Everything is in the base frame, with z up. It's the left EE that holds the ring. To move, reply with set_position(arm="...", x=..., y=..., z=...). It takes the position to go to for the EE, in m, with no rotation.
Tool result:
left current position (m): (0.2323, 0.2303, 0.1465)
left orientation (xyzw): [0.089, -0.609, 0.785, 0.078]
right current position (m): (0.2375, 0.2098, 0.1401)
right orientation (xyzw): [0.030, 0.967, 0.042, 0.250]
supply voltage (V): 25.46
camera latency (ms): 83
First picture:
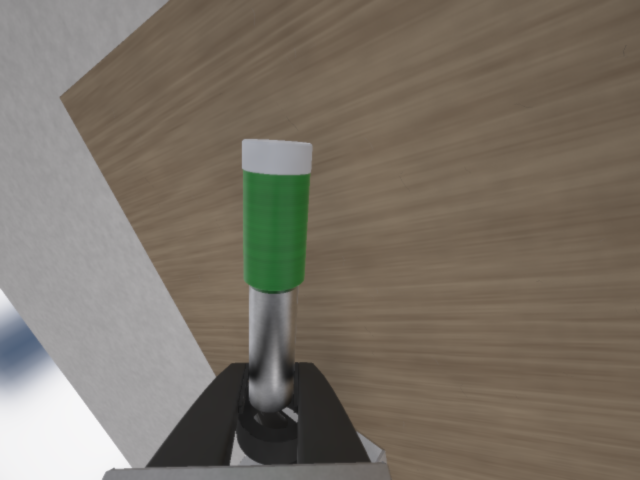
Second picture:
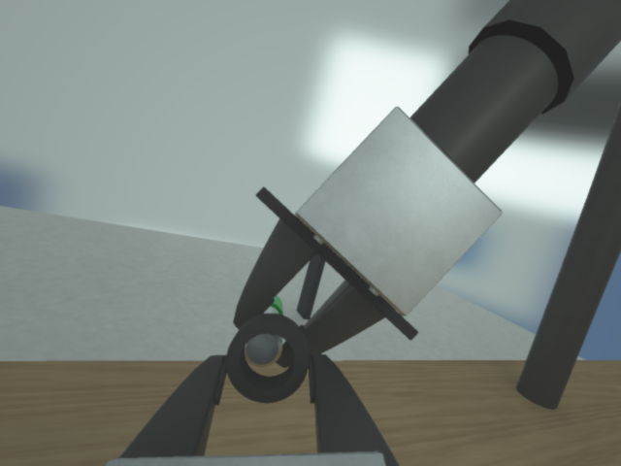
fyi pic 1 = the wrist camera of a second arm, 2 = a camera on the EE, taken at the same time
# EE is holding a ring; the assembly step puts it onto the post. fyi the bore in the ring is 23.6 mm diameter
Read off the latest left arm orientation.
[0.089, -0.609, 0.785, 0.078]
